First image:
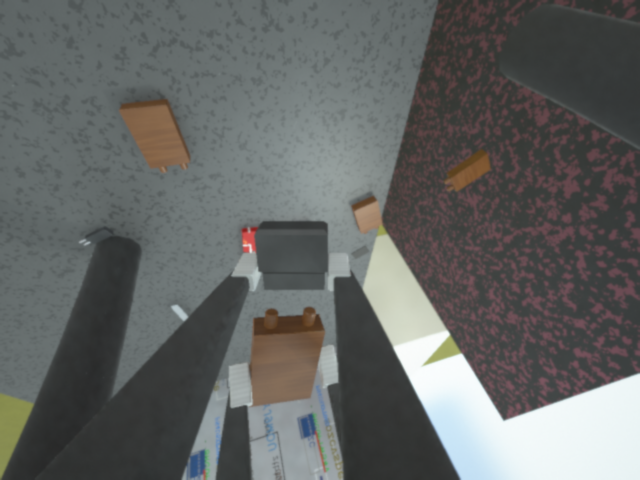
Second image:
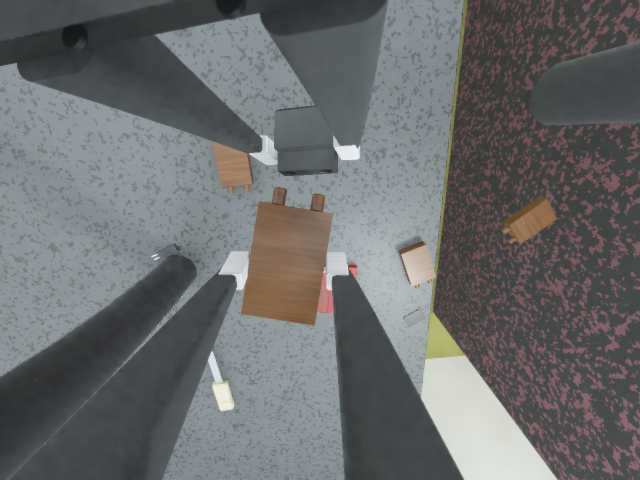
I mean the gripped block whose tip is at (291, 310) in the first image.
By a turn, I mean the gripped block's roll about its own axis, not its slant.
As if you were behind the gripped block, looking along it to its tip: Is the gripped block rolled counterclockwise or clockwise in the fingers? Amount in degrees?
0 degrees
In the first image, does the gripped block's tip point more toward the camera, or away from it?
Toward
